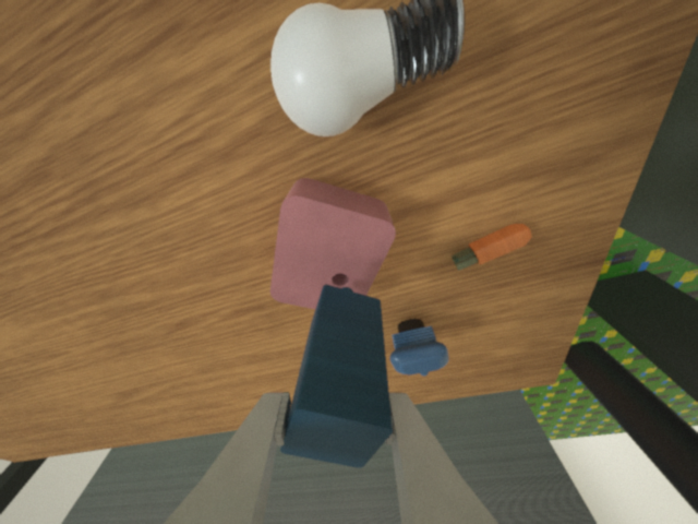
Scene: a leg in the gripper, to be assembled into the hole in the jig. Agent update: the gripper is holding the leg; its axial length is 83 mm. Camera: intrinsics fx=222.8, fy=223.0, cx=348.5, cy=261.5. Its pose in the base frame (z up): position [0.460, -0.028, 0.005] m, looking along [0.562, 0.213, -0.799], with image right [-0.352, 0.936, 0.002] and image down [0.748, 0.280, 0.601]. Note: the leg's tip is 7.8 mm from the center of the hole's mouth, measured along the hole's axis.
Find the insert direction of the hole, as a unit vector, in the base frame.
[0.00, 0.00, -1.00]
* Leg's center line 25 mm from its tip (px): [343, 319]
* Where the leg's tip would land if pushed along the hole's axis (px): [346, 284]
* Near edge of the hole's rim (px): [340, 274]
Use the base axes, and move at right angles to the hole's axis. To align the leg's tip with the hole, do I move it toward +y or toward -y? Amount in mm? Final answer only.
5.2 mm -y
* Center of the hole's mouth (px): [340, 280]
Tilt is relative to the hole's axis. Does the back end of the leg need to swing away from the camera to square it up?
Yes
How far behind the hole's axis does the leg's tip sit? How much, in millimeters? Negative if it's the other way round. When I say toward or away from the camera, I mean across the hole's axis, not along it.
3.7
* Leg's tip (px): [346, 292]
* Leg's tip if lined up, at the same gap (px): [340, 288]
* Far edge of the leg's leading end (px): [346, 298]
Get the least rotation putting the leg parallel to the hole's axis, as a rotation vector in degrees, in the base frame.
[-5, 6, 0]
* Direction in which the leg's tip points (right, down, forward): [0.05, -0.49, 0.87]
